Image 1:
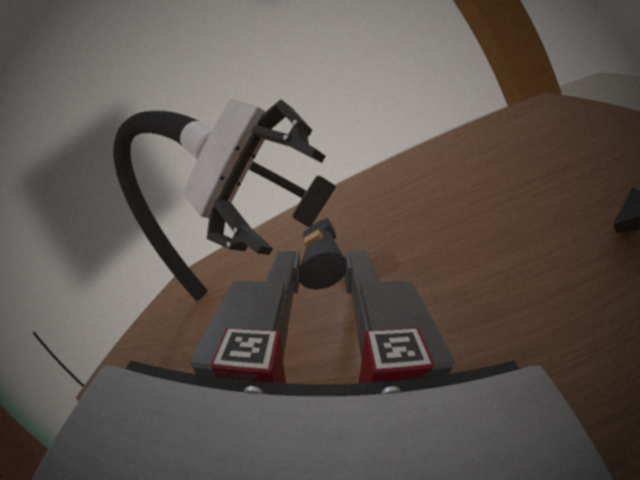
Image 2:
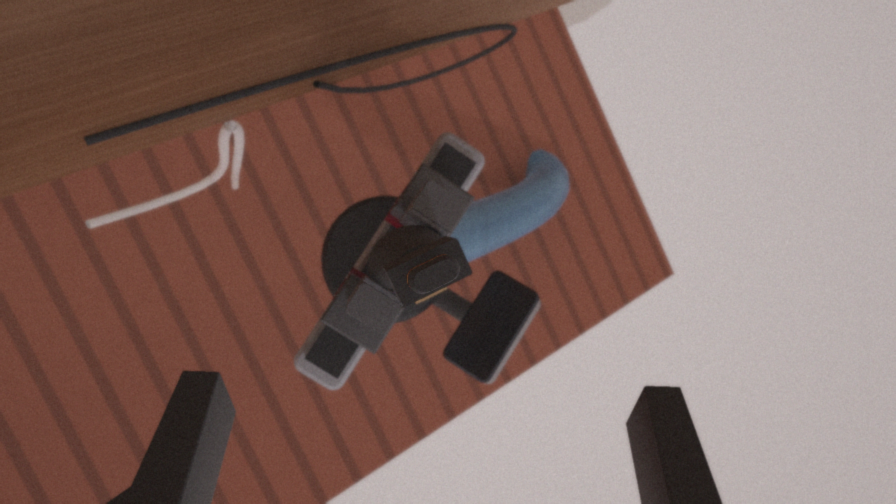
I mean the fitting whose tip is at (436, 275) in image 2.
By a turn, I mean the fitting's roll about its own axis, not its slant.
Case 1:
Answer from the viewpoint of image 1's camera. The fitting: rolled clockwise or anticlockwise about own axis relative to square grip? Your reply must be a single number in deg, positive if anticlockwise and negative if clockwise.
32
